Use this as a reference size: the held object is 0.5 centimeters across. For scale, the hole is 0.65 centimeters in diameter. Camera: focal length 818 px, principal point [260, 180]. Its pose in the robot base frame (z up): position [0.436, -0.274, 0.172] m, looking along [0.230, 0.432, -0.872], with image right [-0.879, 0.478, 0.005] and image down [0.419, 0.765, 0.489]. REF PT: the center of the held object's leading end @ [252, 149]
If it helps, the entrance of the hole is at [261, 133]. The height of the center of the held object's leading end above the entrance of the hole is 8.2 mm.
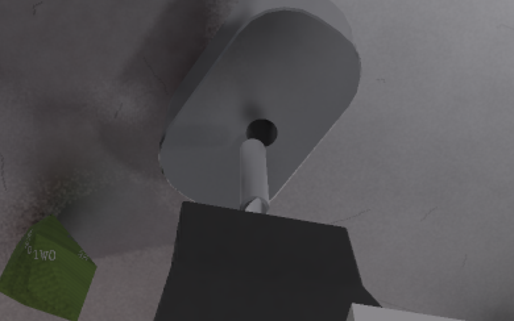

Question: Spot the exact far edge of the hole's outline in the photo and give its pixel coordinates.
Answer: [261, 147]

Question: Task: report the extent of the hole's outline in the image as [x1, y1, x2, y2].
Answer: [246, 118, 277, 147]

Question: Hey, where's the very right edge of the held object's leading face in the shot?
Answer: [262, 149]

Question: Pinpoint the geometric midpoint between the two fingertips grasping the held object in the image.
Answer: [251, 276]

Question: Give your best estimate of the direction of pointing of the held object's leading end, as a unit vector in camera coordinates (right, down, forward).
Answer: [-0.02, -0.41, 0.91]

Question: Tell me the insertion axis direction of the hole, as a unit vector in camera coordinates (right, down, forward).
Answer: [-0.01, -0.49, 0.87]

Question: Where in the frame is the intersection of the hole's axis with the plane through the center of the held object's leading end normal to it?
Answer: [262, 151]

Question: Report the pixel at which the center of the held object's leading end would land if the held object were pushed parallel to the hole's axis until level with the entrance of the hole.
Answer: [252, 131]

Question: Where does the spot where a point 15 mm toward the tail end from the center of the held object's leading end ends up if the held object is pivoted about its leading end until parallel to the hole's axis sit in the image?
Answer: [252, 187]

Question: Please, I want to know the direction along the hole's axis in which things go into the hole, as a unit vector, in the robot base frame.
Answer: [0.00, 0.00, -1.00]

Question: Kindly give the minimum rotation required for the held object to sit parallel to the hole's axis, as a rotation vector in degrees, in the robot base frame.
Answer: [-4, 3, 0]

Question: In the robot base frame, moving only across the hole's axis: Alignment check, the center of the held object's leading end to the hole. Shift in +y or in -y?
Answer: +y

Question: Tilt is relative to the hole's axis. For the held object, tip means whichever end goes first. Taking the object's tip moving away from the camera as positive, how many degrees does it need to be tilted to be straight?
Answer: -5°

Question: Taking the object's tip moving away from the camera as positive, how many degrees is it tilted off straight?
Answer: 5°
